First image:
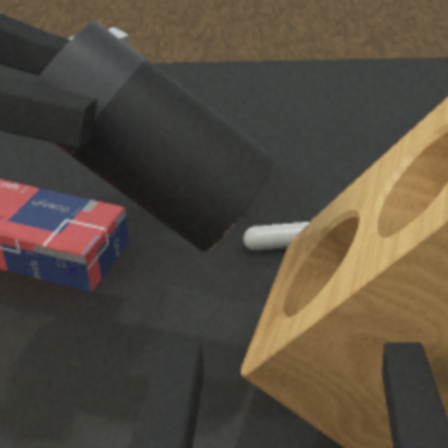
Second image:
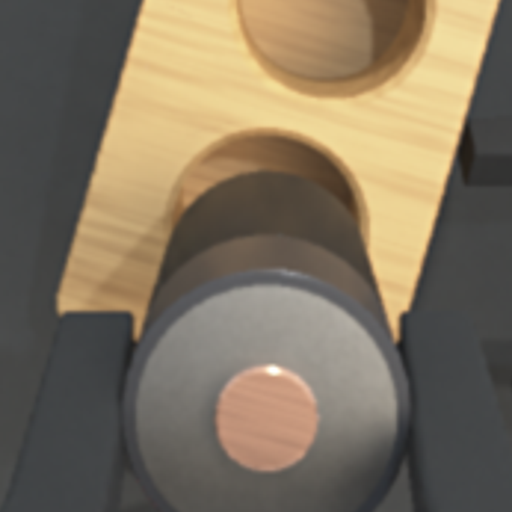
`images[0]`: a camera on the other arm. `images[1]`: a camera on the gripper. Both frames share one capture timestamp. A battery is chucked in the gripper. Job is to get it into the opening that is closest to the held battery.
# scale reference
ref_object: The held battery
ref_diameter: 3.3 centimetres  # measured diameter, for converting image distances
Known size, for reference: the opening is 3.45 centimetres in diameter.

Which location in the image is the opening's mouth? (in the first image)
x=317, y=262

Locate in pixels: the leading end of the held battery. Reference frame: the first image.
x=238, y=204

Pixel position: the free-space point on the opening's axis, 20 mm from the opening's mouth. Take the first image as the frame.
x=262, y=221

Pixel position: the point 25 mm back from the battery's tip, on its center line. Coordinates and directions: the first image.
x=166, y=150

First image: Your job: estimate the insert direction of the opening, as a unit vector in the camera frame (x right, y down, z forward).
[0.78, 0.61, 0.16]

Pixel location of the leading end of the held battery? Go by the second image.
x=266, y=273

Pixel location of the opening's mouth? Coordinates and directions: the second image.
x=266, y=231

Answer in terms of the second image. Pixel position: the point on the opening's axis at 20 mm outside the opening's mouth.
x=266, y=259

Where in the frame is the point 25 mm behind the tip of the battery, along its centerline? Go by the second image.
x=266, y=320

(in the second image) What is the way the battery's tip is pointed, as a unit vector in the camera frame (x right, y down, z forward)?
[0.00, -0.01, 1.00]

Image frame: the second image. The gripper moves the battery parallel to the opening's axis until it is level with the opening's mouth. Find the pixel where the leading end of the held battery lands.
x=266, y=231

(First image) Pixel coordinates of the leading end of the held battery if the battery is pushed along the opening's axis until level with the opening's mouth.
x=316, y=263
